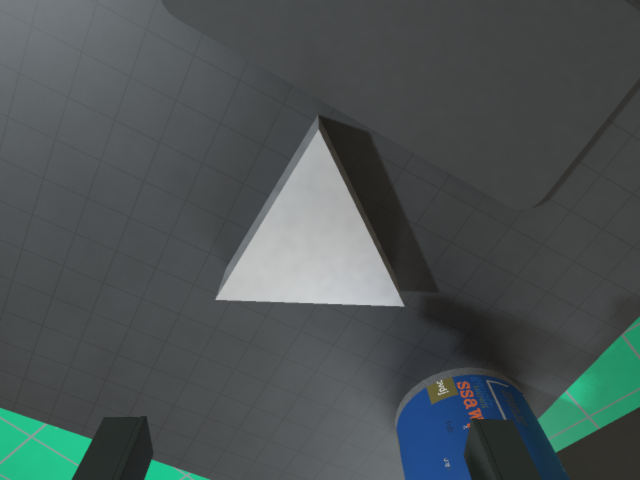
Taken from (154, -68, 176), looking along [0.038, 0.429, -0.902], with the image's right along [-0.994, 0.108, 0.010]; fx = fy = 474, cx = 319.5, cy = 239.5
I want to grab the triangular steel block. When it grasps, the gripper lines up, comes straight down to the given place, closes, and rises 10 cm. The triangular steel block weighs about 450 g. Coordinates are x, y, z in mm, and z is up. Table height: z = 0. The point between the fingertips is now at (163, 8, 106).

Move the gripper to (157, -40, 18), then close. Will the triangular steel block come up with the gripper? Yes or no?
No

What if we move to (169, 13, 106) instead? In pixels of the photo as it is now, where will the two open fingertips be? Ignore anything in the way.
(129, 453) and (438, 454)

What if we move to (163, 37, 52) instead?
(224, 364) and (417, 365)

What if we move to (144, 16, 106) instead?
(251, 454) and (557, 455)

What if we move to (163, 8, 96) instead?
(165, 398) and (453, 399)

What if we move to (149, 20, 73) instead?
(251, 362) and (482, 364)
